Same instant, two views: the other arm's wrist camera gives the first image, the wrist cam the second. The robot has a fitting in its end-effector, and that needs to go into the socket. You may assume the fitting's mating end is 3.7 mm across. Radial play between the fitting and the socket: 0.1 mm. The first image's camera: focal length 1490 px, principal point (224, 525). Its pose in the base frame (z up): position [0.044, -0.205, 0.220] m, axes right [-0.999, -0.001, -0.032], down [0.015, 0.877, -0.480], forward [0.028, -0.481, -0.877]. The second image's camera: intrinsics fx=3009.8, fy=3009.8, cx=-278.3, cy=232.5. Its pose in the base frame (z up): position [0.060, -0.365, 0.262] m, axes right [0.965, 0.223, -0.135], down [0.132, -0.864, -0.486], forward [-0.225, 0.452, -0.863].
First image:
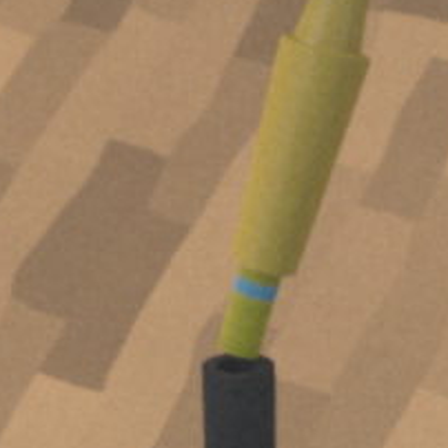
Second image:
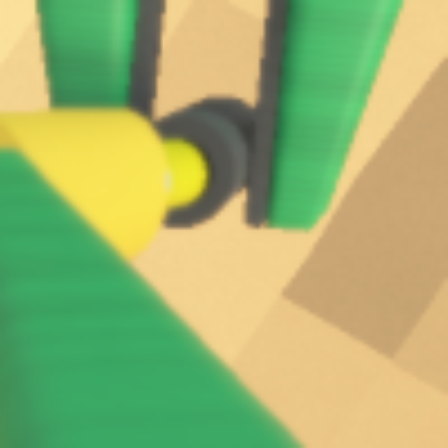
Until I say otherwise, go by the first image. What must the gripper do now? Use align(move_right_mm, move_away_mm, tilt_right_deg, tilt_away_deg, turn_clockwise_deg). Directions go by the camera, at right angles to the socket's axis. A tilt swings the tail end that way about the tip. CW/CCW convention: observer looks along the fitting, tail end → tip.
align(0.0, 0.0, -17, -4, 0)

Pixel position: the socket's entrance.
(238, 365)

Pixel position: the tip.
(238, 350)

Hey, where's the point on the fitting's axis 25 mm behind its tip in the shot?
(322, 62)

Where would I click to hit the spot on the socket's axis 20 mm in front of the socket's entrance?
(233, 134)

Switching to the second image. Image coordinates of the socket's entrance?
(178, 172)

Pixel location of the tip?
(175, 172)

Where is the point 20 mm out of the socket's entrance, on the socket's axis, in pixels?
(142, 196)

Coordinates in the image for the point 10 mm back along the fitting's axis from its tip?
(104, 189)

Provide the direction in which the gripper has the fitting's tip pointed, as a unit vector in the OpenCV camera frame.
[0.51, -0.10, 0.85]

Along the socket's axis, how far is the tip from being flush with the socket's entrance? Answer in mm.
1.4 mm

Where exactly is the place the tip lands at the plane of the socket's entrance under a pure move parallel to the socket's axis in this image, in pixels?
(178, 171)

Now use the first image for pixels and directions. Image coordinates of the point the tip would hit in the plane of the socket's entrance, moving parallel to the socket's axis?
(238, 365)
